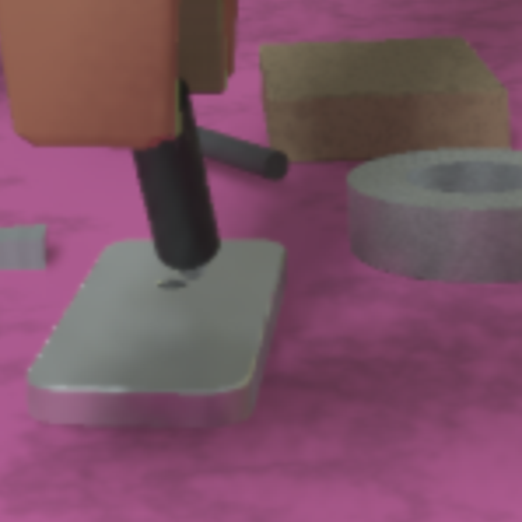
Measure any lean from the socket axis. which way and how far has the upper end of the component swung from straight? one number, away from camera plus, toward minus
-33°

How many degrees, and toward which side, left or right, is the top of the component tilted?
7 degrees, left

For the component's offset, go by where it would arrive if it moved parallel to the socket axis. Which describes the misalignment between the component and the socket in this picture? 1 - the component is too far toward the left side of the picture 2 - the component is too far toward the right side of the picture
2

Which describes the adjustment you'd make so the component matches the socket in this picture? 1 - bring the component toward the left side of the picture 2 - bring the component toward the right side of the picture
1

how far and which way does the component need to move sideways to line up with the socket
2.9 mm left

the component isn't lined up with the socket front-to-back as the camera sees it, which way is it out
forward, toward the camera
